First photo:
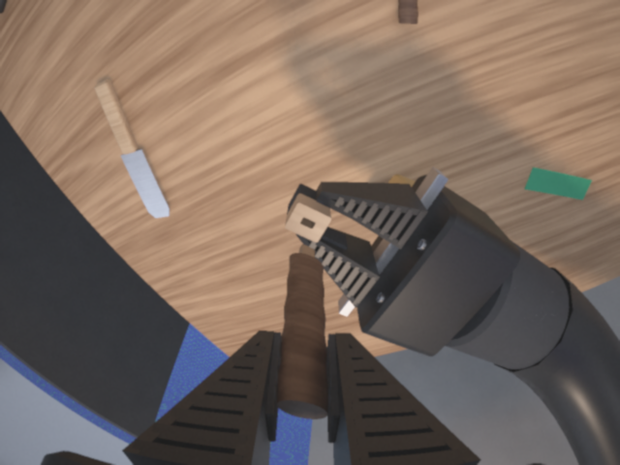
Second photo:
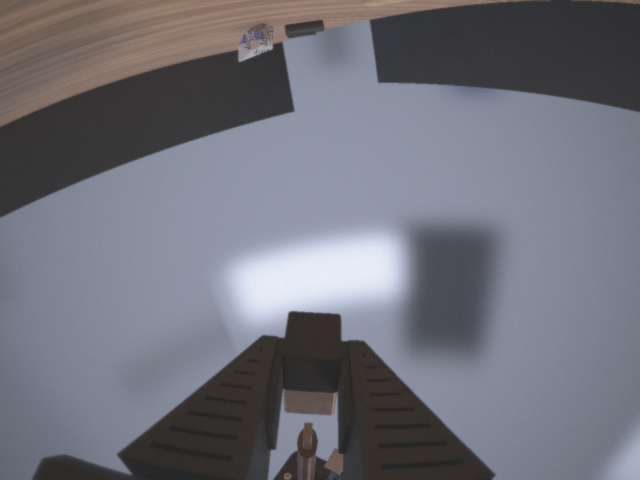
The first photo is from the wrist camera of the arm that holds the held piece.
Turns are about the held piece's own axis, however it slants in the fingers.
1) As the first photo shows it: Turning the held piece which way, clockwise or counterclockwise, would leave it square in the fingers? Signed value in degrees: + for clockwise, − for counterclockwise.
-26
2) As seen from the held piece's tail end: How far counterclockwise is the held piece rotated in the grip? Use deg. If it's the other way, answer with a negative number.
-26
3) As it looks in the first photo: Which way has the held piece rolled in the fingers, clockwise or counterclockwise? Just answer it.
Clockwise
